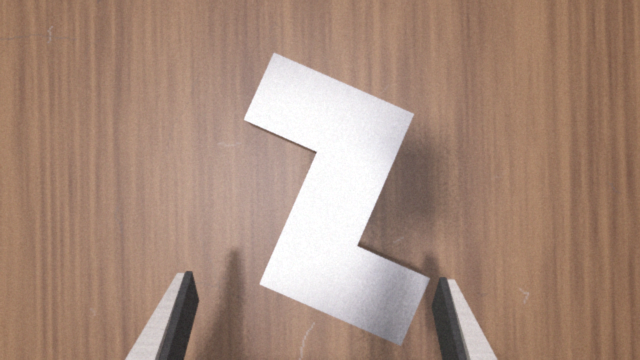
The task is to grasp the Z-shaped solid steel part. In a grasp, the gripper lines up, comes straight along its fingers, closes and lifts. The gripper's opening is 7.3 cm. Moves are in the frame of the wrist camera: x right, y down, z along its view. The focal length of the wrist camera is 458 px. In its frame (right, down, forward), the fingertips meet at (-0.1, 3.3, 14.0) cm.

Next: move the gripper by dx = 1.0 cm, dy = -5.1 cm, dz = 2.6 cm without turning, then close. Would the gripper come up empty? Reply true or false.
true

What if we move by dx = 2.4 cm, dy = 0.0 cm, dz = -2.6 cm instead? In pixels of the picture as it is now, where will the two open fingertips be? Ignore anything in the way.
(263, 309) and (555, 316)
